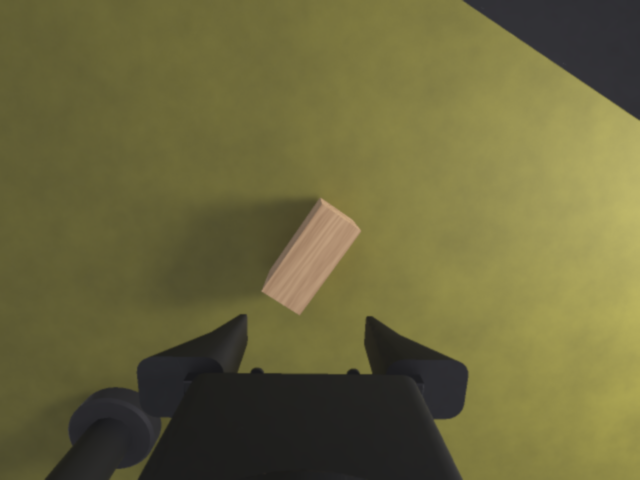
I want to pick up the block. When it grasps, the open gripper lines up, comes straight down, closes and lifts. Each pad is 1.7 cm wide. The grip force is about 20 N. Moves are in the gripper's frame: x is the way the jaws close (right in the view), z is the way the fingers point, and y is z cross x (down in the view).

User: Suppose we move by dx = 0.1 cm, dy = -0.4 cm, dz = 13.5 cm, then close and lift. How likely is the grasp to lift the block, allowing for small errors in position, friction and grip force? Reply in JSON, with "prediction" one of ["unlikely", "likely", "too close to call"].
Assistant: {"prediction": "too close to call"}

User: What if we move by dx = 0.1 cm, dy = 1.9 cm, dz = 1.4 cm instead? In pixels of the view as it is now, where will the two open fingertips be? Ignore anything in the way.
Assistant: (254, 348) and (360, 349)

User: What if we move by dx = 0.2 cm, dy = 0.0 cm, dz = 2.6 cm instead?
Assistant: (258, 307) and (360, 309)

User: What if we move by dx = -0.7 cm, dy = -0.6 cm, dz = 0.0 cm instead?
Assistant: (234, 317) and (352, 319)

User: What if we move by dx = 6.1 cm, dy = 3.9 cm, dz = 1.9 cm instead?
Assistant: (356, 373) and (455, 375)

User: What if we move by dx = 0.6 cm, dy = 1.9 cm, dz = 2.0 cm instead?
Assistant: (265, 343) and (368, 344)

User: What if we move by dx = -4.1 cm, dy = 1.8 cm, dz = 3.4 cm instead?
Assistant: (191, 327) and (288, 329)

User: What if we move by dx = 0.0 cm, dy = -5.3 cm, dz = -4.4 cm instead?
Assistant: (220, 250) and (394, 254)

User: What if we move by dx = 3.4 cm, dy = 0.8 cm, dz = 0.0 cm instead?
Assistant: (313, 344) and (427, 346)
